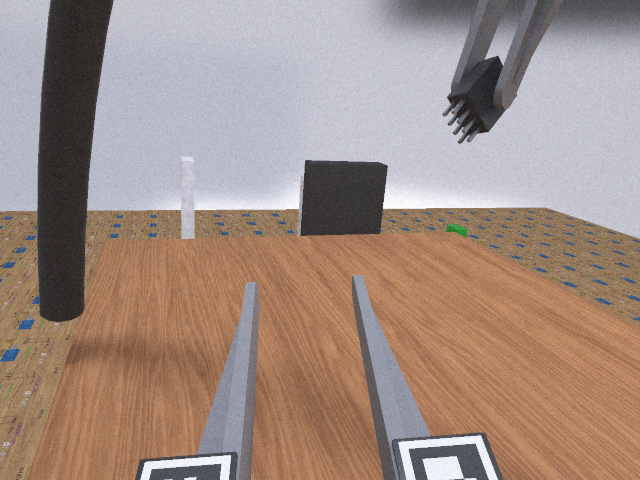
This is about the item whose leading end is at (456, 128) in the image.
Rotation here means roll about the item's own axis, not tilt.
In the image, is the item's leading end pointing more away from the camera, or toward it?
toward
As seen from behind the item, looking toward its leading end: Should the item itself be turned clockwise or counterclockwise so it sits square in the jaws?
counterclockwise
